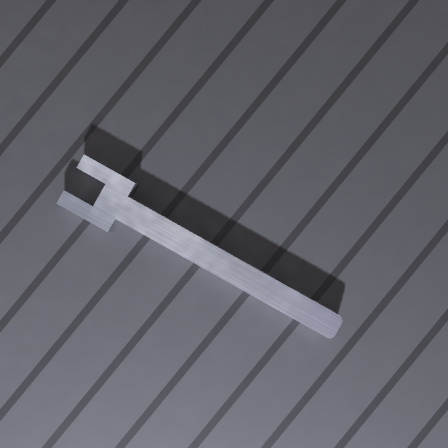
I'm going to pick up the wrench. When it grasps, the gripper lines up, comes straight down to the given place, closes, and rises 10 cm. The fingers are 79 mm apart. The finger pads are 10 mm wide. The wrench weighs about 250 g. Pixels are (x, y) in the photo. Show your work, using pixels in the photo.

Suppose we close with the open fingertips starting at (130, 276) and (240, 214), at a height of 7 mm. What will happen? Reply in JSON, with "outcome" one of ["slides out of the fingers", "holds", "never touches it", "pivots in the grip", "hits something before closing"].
Way in: clear.
The fingers overlap it by 2 mm from their tips.
They meet a corner or a slope.
That's too steep for friction to hold.
Answer: {"outcome": "slides out of the fingers"}
